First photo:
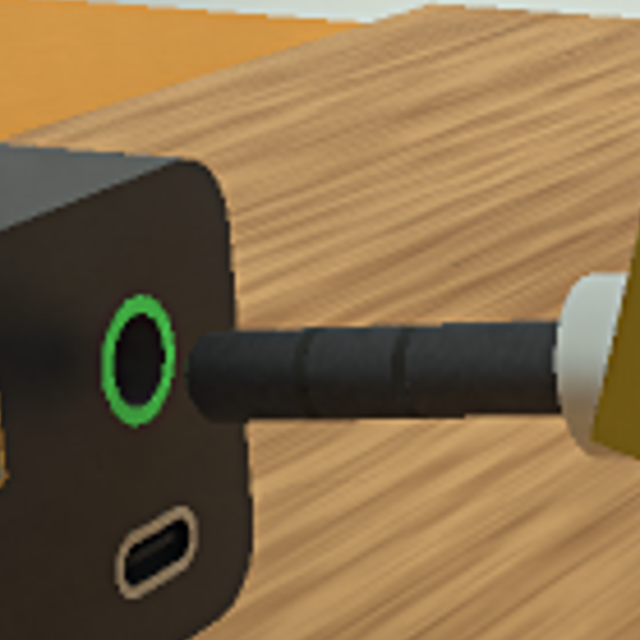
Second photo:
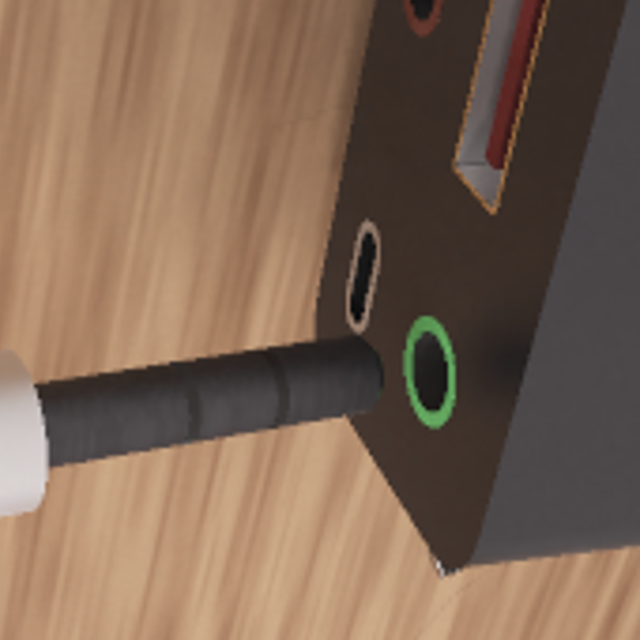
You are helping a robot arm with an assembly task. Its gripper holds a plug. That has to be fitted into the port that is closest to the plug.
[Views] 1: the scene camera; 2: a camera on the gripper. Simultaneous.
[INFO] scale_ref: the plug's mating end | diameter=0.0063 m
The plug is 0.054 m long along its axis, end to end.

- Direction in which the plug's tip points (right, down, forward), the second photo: [0.91, -0.13, 0.40]
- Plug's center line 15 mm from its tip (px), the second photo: (200, 399)
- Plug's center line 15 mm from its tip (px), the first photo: (395, 372)
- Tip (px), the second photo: (369, 371)
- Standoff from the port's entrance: 5 mm
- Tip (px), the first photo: (203, 377)

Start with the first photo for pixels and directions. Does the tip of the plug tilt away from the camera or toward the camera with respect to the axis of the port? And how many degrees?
2° away
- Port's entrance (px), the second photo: (430, 371)
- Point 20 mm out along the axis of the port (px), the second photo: (195, 391)
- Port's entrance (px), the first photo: (138, 360)
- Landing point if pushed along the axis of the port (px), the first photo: (140, 370)
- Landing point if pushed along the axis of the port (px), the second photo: (426, 366)
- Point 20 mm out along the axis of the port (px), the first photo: (397, 386)

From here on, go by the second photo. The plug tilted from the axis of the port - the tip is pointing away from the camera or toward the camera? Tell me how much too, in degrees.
5° away

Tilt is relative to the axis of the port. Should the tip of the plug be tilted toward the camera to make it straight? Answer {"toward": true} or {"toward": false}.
{"toward": true}
